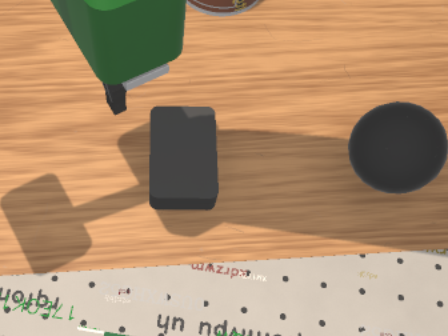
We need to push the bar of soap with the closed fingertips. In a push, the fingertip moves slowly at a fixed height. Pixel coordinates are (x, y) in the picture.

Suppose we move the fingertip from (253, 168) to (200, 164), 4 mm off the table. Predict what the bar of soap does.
It slides along with almost no turn.
